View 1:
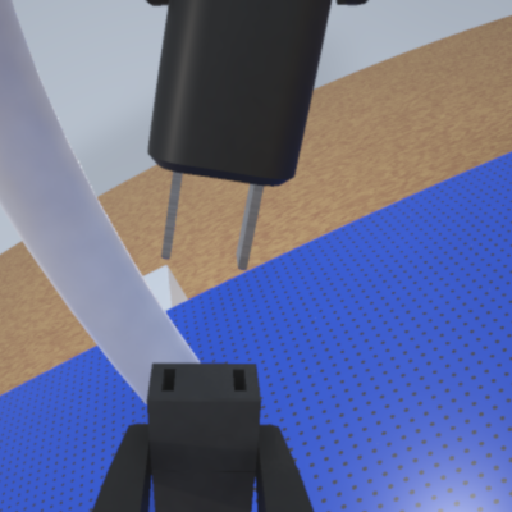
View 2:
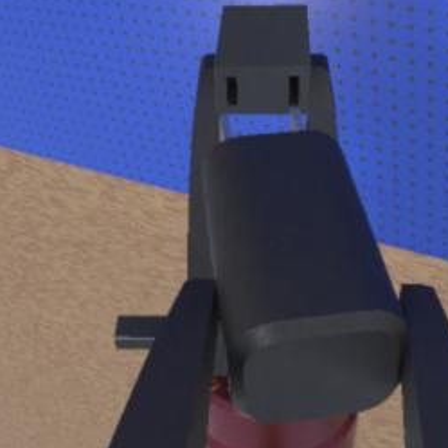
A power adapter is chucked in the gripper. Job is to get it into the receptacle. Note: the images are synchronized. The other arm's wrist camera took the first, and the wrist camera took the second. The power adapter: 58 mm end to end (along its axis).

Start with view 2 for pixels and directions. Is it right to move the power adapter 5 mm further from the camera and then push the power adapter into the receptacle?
No. Tilt the power adapter's tail end 8.5 degrees to the left, pivoting on its leading end. Then make that move, and slide it straight in.
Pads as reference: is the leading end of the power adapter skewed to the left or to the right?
Left
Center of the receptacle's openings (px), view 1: (204, 379)
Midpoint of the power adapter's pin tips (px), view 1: (203, 258)
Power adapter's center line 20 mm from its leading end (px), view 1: (223, 142)
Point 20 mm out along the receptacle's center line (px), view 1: (204, 277)
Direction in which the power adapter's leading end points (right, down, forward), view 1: [-0.15, 0.83, 0.54]
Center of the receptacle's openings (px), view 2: (262, 91)
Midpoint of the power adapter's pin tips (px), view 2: (259, 125)
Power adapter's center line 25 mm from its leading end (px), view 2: (280, 212)
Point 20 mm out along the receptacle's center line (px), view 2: (261, 145)
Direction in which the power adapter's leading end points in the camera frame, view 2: [-0.19, -0.63, 0.75]
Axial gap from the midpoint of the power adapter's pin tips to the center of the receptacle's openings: 21 mm
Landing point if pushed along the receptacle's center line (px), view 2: (261, 68)
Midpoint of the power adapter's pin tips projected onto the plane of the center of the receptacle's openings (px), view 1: (203, 363)
